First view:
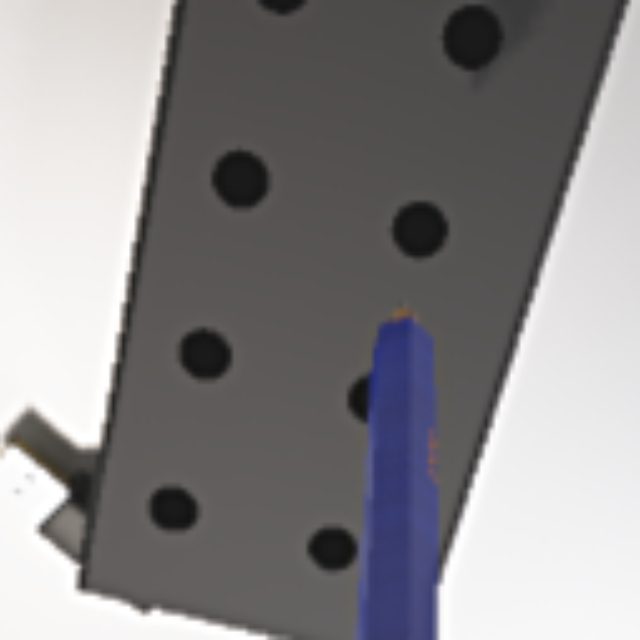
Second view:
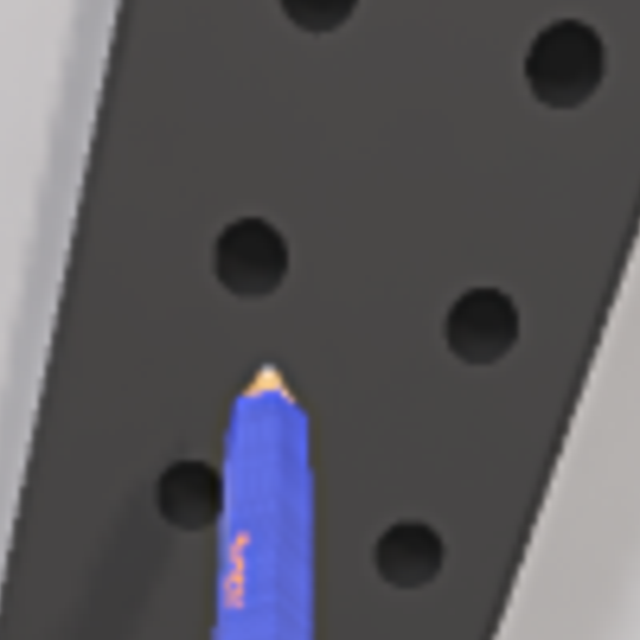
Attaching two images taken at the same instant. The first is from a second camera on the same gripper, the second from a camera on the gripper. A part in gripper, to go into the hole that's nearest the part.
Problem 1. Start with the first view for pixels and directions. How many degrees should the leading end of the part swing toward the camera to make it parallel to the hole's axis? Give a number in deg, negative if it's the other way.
3

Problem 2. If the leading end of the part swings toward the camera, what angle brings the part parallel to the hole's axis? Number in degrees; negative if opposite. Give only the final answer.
3

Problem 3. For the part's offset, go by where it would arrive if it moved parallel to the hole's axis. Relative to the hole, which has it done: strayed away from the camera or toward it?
toward
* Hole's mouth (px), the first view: [419, 230]
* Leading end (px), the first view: [403, 305]
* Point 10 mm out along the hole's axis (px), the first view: [419, 255]
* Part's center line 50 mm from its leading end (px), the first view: [400, 469]
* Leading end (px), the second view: [268, 370]
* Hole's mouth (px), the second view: [250, 258]
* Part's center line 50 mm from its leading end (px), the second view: [263, 608]
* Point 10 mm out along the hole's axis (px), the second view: [249, 285]
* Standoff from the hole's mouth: 33 mm
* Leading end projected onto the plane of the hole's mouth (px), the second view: [270, 274]
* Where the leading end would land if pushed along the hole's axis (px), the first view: [405, 219]
